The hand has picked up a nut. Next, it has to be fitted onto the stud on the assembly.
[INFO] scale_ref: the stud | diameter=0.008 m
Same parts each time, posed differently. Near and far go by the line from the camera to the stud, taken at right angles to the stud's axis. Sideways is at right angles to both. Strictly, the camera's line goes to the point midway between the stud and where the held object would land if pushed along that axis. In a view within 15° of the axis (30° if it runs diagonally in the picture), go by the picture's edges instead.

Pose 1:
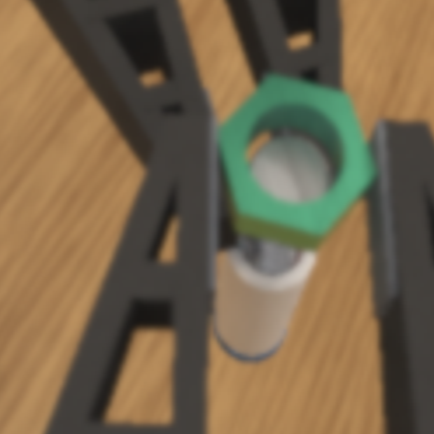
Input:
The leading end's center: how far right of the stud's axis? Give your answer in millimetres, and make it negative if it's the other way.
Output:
0.0
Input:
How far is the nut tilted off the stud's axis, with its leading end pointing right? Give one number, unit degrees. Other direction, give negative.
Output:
0
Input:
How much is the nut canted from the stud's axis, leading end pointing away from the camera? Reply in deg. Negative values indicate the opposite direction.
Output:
0
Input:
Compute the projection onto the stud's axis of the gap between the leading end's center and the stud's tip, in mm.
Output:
0.4 mm

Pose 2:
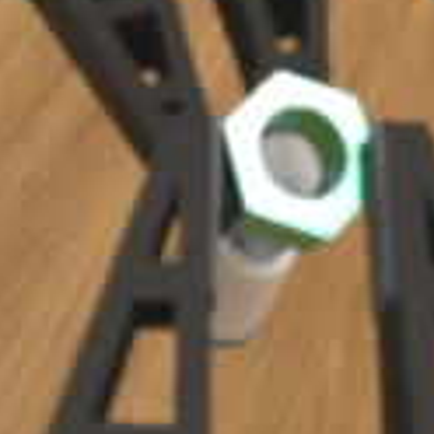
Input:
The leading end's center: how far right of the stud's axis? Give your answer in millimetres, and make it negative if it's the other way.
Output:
0.0
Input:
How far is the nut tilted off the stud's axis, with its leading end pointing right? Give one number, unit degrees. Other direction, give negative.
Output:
-9
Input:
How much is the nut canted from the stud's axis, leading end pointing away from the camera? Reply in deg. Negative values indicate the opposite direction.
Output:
-4
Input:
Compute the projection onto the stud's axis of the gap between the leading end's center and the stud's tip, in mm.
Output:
10.0 mm

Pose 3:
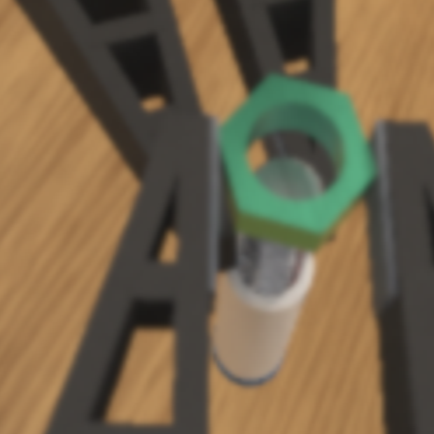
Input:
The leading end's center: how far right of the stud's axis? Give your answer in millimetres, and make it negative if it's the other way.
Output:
0.0
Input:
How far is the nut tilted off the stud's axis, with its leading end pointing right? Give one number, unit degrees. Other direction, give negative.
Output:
0
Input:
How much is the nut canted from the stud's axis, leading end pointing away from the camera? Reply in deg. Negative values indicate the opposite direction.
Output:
0
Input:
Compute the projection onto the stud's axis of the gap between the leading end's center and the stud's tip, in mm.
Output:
5.9 mm

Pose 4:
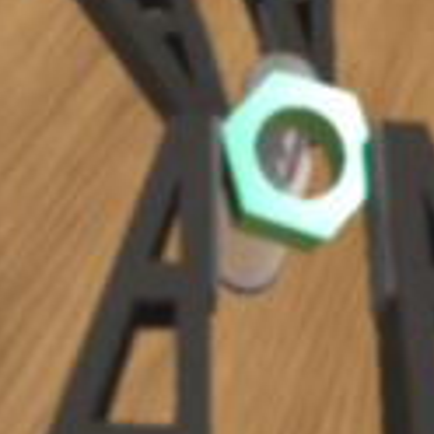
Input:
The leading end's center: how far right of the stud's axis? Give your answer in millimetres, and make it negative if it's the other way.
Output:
2.2
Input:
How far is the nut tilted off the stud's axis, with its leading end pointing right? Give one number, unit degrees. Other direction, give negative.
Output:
-7
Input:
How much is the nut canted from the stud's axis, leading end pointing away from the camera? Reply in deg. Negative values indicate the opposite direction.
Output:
-2
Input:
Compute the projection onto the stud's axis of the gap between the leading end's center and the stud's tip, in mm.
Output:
2.1 mm
